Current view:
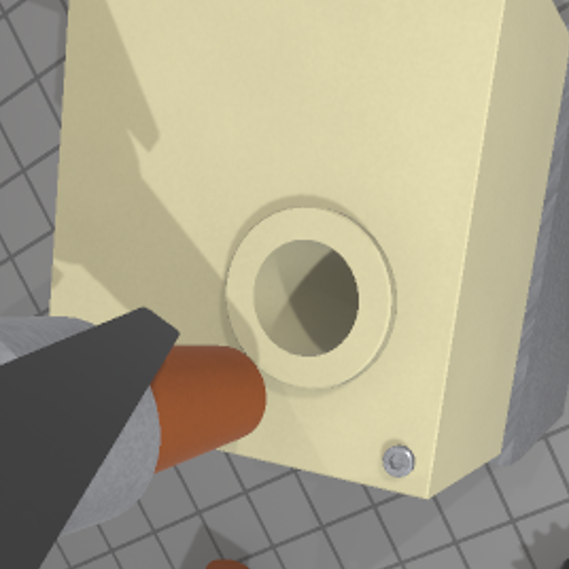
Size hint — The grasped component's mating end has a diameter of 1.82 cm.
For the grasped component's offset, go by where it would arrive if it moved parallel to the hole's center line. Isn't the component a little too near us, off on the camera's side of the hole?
No

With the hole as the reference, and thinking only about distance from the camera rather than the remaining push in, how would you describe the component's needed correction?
Closer to the camera

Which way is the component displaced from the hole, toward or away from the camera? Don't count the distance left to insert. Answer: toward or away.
away

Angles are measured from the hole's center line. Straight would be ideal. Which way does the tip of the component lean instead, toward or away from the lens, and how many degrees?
Toward the lens, 2.3°

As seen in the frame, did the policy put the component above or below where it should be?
Below

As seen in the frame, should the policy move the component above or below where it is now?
Above

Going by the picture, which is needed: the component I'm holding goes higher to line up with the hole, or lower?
higher
